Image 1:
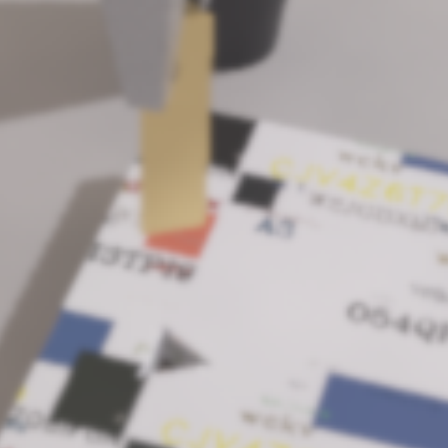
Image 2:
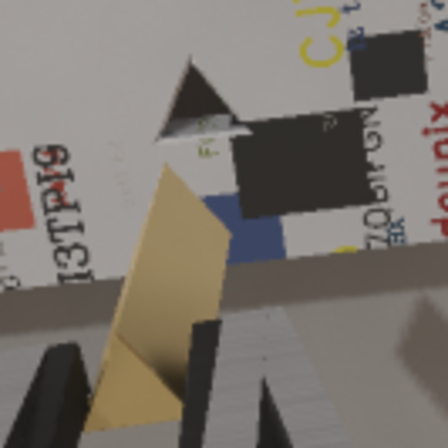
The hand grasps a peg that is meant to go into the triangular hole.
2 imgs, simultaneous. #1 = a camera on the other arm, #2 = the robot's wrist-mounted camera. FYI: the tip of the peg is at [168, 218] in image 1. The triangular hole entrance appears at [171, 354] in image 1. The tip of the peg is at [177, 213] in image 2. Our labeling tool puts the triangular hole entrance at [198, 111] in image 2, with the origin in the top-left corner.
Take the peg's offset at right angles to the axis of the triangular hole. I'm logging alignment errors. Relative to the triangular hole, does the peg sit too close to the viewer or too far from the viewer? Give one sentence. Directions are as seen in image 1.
It sits too far from the viewer.

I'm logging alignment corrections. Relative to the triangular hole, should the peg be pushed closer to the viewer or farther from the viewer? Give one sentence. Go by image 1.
It should be pushed closer to the viewer.

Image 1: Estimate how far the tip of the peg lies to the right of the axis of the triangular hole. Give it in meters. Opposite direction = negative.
-0.0006

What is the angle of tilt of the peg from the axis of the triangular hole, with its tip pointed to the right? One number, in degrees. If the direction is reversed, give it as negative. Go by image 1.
0
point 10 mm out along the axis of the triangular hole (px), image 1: [171, 308]
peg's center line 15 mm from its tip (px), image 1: [169, 133]
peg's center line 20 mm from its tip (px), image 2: [153, 307]
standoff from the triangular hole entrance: 0.0271 m
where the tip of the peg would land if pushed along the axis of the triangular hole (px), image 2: [195, 118]
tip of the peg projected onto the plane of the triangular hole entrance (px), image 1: [167, 351]
